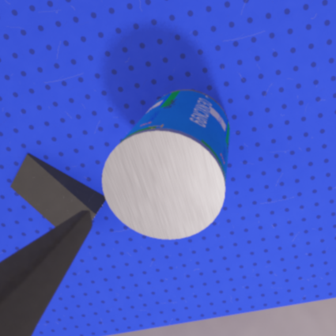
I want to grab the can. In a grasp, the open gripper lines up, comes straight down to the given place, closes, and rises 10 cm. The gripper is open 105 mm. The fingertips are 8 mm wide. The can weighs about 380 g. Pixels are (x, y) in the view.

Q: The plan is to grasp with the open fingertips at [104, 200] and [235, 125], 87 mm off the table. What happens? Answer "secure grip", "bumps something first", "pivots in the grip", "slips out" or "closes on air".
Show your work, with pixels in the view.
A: Way in: clear.
The fingers overlap it by 23 mm from their tips.
Width at the pads: 73 mm
Once gripped, the pads press on it about 5° from head-on.
Weight: about 380 g
Center of mass: [178, 154], 6 mm horizontally from the middle of where it's gripped
The pads can hold that.
Answer: secure grip
